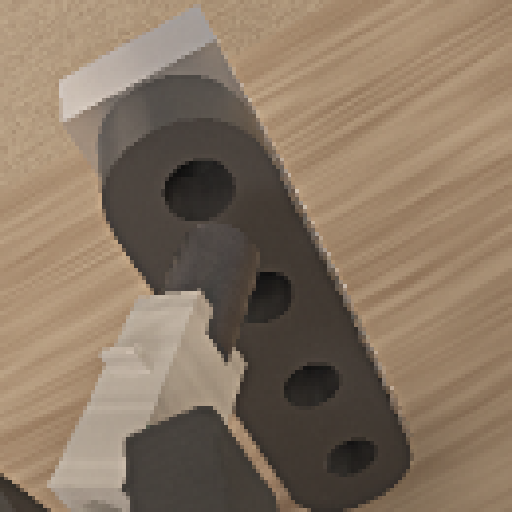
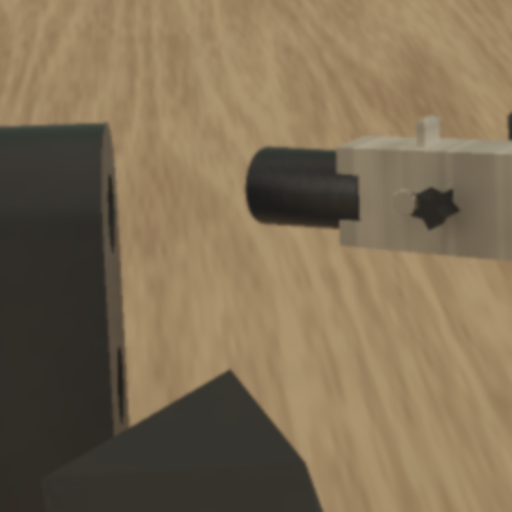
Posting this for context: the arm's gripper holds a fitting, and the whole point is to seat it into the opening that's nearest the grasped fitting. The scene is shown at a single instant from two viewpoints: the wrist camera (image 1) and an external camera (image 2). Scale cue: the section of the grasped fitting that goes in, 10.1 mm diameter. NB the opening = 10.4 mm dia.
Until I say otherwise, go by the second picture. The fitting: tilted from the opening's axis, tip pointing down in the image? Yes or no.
no

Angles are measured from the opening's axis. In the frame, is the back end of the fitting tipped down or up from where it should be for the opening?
down

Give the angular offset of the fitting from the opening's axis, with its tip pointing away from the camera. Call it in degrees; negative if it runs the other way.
+26

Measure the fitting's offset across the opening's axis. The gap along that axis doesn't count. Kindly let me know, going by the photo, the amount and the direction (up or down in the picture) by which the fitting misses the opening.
Up, 3.0 mm

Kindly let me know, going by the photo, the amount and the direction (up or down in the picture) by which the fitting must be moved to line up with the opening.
Down, 3.0 mm
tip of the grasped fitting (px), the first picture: [221, 252]
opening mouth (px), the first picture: [199, 190]
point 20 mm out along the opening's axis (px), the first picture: [224, 273]
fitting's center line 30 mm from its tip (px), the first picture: [144, 457]
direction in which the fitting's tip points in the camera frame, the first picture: [0.39, -0.69, 0.61]
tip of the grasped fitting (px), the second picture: [263, 185]
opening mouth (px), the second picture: [111, 213]
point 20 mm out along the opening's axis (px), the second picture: [267, 207]
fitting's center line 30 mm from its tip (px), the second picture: [475, 198]
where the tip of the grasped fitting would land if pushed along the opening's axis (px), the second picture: [110, 190]
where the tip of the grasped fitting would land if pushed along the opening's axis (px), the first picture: [198, 172]

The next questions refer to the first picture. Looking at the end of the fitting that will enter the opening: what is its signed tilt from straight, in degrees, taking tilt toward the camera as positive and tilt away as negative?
6°

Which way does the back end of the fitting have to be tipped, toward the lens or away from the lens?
Toward the lens
